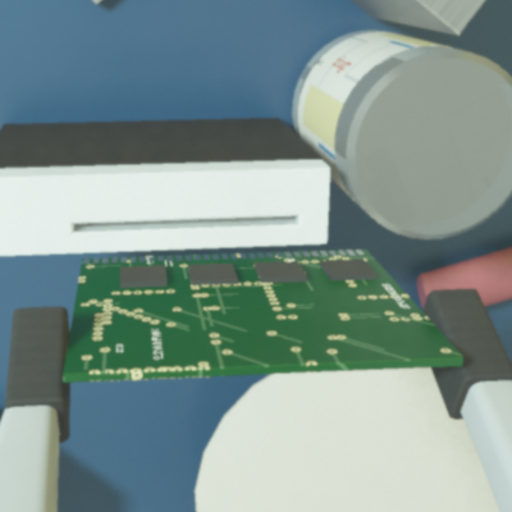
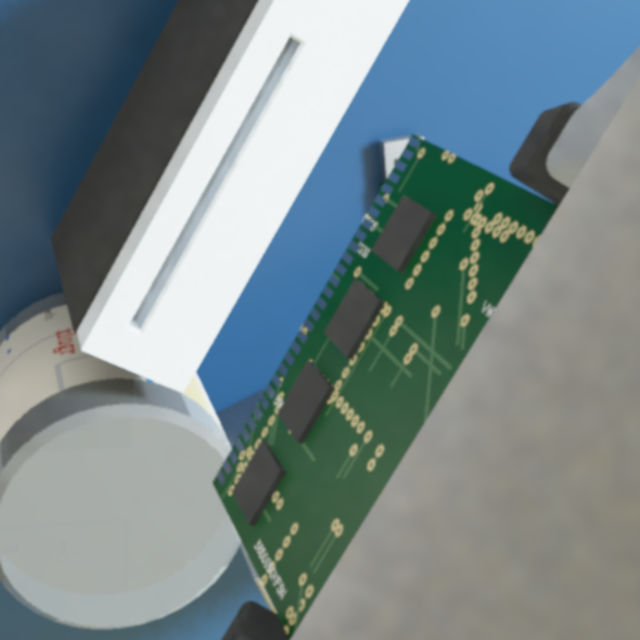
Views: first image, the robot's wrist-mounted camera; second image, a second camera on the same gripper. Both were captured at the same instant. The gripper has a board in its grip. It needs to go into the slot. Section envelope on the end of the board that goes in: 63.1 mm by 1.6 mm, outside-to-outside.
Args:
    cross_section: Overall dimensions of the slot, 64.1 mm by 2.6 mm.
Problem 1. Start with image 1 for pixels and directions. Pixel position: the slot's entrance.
(187, 224)
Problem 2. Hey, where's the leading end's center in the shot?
(225, 257)
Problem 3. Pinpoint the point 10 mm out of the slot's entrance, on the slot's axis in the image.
(191, 235)
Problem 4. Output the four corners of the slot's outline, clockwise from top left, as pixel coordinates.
(73, 224), (299, 216), (298, 225), (73, 233)
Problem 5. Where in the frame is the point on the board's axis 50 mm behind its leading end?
(259, 348)
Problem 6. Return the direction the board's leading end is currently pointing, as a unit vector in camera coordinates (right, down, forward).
[-0.08, -0.29, 0.95]
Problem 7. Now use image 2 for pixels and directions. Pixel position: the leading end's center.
(313, 314)
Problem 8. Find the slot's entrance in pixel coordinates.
(213, 187)
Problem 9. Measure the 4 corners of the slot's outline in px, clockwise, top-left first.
(289, 36), (301, 44), (140, 330), (128, 325)
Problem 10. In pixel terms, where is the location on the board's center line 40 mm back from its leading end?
(411, 419)
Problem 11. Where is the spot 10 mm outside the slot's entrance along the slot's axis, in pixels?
(223, 200)
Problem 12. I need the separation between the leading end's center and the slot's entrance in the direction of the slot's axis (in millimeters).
52.4 mm
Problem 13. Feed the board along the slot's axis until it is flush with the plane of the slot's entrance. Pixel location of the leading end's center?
(240, 224)
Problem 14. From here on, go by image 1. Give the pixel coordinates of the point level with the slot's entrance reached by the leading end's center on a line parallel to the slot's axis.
(200, 195)
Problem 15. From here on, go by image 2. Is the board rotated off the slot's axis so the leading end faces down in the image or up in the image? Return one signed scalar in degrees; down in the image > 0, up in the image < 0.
0
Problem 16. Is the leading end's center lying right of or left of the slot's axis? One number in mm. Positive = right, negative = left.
4.8
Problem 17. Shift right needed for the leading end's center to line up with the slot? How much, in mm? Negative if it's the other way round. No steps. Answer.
-4.8
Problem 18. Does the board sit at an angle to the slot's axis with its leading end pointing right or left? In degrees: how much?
Left, 2°
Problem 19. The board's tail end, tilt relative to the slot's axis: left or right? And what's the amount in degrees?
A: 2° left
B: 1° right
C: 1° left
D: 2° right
D
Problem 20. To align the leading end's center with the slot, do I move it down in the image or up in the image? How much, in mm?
Up, 7.7 mm
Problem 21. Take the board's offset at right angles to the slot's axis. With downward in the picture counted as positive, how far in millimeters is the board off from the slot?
+7.7 mm
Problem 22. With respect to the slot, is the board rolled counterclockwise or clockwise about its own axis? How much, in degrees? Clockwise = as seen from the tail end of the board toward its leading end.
0°
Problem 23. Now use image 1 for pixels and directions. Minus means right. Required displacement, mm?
6.2 mm
